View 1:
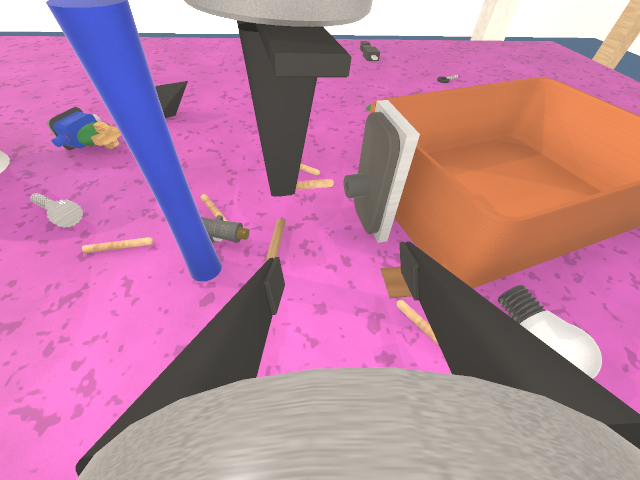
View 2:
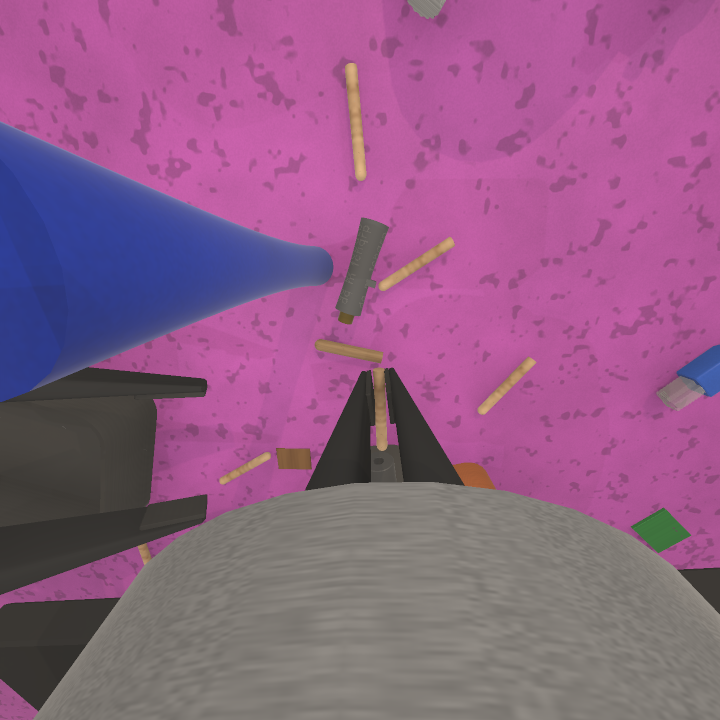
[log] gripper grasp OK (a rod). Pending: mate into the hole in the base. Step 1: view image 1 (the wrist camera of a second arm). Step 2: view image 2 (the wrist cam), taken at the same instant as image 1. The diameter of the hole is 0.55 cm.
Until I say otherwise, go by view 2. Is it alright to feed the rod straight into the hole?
Not yet. Swing the rod's tail end 5 degrees left, pivoting on its tip. Move the rod 2.6 mm left and 3.0 mm away from the camera. Then push it straight in.
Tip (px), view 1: (333, 182)
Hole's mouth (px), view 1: (346, 186)
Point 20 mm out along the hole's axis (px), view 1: (318, 190)
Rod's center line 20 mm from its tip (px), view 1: (304, 184)
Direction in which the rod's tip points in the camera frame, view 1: [0.99, -0.10, 0.13]
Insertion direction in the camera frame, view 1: [0.97, -0.16, 0.18]
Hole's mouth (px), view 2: (378, 460)
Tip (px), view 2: (382, 449)
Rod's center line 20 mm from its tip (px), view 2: (380, 414)
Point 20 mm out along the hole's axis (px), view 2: (373, 427)
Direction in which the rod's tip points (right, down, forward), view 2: [0.06, 0.95, 0.31]
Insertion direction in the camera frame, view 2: [0.14, 0.94, 0.31]
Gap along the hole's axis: 8.6 mm
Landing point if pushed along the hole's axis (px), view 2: (384, 463)
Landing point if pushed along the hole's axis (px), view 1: (346, 181)

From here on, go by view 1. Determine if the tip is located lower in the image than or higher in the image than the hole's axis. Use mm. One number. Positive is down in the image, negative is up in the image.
-3.9

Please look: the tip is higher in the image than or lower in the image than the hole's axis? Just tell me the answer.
Higher
